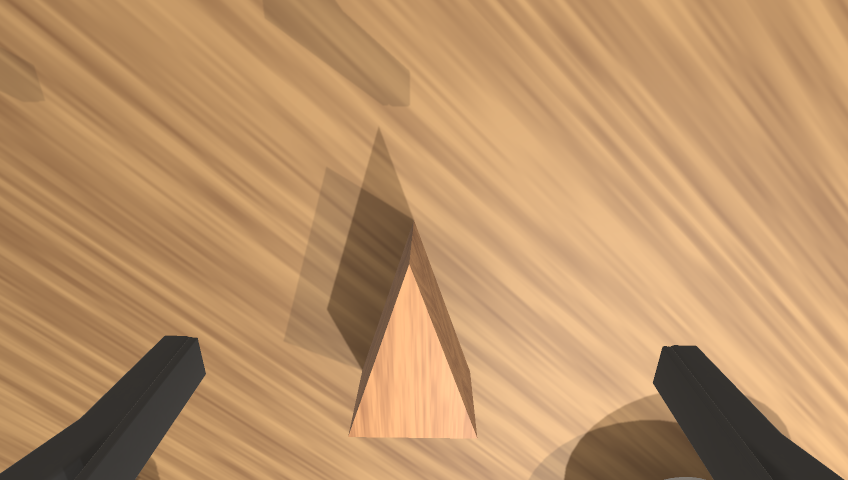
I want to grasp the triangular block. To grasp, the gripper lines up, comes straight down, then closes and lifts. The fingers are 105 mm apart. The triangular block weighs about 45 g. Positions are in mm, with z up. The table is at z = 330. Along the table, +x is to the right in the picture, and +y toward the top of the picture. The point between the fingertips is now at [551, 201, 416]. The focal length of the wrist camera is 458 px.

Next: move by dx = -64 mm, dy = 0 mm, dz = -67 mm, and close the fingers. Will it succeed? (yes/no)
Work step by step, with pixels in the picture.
Open fingertips: [114, 237] and [399, 242]
Their height above the table: 19 mm
Way in: a finger hits the triangular block at [403, 279].
Answer: no

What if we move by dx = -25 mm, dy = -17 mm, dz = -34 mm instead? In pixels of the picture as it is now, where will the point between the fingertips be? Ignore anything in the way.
[349, 333]

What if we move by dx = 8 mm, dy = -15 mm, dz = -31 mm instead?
[455, 333]
